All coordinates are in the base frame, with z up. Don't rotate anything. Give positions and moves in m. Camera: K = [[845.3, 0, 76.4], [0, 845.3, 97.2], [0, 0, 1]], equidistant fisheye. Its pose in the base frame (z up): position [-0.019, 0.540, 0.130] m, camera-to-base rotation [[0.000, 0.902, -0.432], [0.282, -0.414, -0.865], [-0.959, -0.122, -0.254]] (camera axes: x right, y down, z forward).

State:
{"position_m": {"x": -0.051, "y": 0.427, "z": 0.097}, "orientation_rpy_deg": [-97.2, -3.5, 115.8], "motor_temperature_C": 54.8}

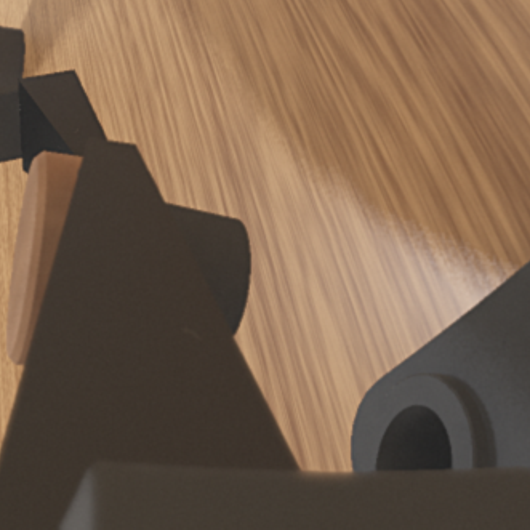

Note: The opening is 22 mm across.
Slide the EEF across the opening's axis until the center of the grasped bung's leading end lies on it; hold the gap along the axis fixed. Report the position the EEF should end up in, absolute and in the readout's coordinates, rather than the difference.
{"x": -0.025, "y": 0.419, "z": 0.100}
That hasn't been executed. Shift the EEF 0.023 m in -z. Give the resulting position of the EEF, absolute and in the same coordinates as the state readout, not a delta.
{"x": -0.051, "y": 0.427, "z": 0.074}
